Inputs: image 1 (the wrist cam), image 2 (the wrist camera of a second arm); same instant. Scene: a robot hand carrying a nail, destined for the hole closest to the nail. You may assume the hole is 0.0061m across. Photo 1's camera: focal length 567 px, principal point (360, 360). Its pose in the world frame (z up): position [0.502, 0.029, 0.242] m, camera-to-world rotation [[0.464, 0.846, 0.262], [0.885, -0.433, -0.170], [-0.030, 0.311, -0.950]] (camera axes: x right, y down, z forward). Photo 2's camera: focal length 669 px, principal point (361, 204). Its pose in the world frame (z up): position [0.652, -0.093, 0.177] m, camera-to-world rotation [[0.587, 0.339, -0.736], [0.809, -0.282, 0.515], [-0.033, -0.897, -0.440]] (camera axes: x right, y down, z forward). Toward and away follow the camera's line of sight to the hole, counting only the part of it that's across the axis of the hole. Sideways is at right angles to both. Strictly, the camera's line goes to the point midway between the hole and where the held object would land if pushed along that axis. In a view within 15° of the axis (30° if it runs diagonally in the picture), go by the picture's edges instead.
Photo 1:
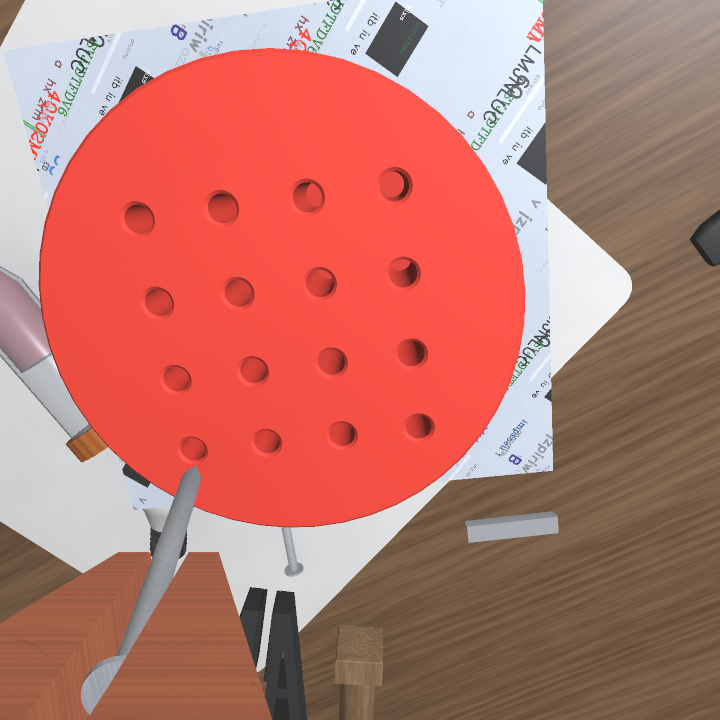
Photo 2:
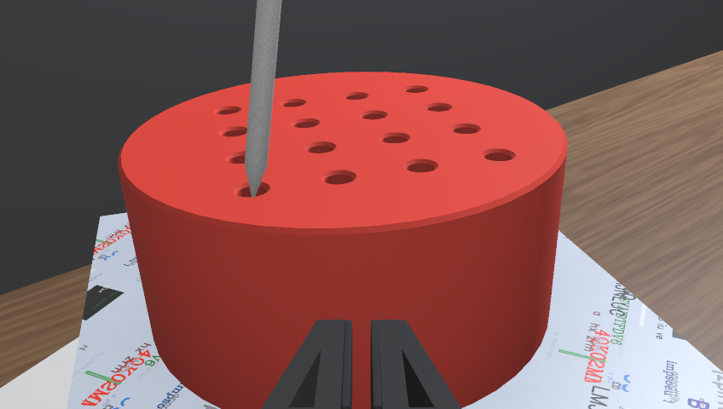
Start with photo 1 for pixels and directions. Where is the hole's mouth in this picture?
(192, 450)
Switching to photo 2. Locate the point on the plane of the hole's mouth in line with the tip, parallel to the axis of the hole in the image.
(253, 197)
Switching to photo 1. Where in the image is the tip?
(195, 466)
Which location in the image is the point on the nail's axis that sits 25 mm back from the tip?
(178, 517)
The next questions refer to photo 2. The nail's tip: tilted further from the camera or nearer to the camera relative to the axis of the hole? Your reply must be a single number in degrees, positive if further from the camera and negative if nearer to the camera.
-4
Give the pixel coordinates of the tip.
(253, 196)
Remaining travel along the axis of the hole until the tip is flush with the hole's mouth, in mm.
0.2 mm
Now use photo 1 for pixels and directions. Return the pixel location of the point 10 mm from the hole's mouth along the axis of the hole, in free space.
(178, 471)
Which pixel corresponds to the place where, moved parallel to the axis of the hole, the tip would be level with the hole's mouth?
(195, 466)
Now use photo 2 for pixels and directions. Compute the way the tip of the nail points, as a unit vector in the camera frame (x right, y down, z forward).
[-0.13, 0.93, 0.34]
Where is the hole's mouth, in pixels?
(251, 189)
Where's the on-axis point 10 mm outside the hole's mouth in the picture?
(246, 143)
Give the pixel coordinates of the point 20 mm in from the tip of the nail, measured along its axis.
(261, 96)
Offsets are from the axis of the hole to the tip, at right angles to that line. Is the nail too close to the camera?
Yes.
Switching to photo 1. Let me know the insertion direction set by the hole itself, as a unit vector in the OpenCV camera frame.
[0.03, -0.31, 0.95]
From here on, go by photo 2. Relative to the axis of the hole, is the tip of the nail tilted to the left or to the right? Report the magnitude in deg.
10 deg left
